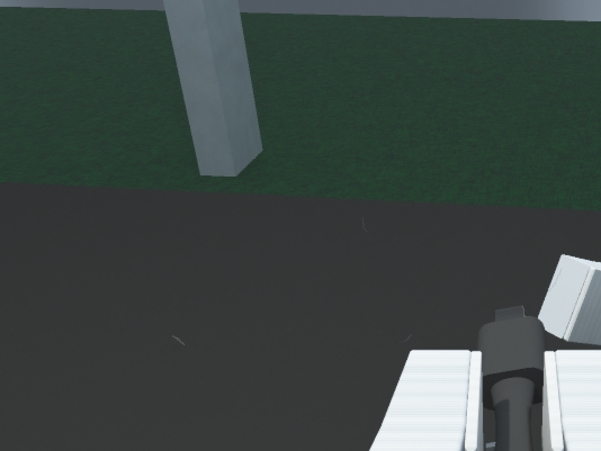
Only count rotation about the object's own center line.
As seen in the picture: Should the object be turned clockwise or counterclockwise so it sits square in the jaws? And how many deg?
clockwise, 12 degrees
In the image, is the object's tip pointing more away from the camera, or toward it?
away
